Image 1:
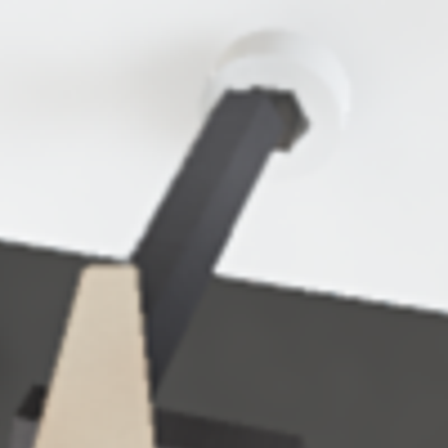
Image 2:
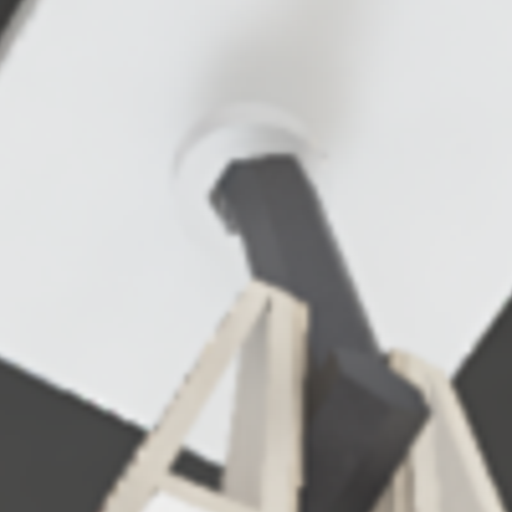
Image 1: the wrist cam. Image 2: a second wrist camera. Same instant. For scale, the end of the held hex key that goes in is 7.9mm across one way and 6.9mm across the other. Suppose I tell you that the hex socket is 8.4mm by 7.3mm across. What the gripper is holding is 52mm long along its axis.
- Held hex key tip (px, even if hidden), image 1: (247, 118)
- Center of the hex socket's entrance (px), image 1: (270, 119)
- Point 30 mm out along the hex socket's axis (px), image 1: (204, 303)
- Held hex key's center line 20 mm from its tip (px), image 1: (186, 233)
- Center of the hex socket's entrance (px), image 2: (252, 197)
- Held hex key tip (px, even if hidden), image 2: (272, 189)
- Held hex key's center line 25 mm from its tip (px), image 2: (307, 294)
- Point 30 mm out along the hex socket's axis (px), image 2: (276, 350)
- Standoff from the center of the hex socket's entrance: 1.5 mm
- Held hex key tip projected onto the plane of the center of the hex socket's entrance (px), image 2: (270, 183)
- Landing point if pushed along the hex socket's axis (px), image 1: (250, 110)
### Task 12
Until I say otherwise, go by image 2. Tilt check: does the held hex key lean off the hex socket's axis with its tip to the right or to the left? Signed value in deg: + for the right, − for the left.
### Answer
-3
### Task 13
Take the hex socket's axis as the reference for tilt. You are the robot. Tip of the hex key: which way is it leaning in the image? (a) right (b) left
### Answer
b
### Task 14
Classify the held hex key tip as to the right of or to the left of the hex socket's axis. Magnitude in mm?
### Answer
1.9 mm right
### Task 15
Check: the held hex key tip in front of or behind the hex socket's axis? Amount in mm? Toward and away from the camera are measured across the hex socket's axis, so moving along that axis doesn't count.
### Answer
1.1 mm in front
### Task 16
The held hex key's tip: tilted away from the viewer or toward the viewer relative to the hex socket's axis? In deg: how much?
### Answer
3 degrees away
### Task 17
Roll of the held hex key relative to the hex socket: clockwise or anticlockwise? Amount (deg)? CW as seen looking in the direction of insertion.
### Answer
3 degrees anticlockwise
